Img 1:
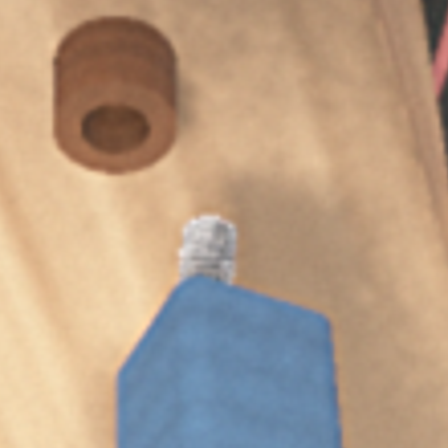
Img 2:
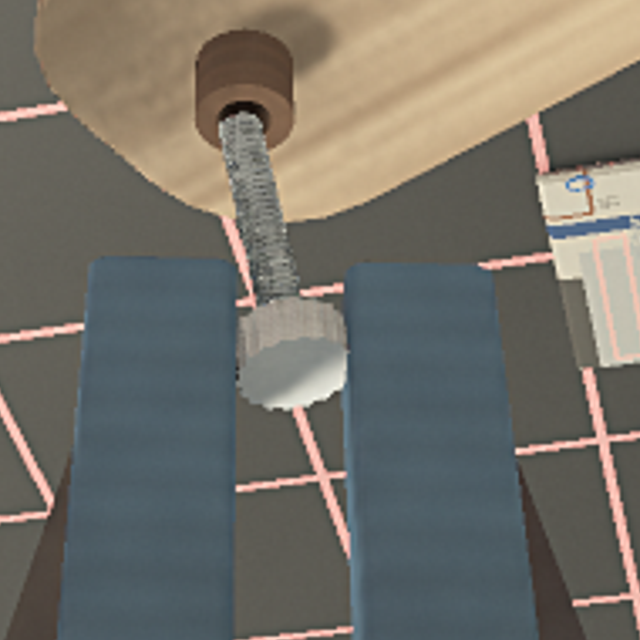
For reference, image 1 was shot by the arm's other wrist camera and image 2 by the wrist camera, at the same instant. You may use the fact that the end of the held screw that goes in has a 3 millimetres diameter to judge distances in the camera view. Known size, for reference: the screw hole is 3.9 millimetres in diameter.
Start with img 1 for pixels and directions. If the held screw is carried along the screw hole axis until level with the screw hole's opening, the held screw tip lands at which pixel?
(207, 153)

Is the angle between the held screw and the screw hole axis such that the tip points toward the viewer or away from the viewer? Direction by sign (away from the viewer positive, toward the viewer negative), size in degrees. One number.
-8

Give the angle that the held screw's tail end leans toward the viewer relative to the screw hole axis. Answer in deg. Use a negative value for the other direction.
-8

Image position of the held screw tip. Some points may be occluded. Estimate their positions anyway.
(210, 231)

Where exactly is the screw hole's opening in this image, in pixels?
(115, 129)

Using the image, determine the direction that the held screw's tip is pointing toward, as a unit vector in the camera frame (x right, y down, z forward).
[0.14, -0.72, 0.68]

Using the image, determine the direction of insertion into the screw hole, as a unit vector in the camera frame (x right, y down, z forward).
[0.02, -0.61, 0.79]

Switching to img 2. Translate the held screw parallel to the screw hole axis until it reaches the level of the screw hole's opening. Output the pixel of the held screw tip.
(240, 63)

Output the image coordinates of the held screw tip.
(239, 127)

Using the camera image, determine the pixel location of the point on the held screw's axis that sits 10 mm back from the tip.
(266, 245)

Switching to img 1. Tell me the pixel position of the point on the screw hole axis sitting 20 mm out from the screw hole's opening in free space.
(115, 406)

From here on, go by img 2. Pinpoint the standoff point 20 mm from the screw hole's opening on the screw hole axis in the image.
(242, 348)

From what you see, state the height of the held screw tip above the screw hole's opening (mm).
6.1

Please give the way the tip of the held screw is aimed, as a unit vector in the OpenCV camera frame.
[-0.15, -0.64, 0.75]

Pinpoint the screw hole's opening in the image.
(244, 120)

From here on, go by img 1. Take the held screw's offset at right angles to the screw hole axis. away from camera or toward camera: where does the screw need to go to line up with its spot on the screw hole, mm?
toward camera, 2.0 mm

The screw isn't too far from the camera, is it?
Yes, it is.
